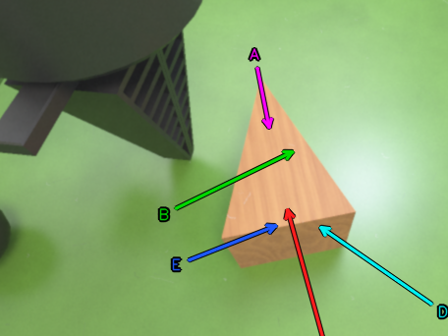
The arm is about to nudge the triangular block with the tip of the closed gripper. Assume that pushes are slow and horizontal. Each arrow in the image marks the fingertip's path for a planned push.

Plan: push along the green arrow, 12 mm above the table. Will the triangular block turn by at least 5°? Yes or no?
Yes
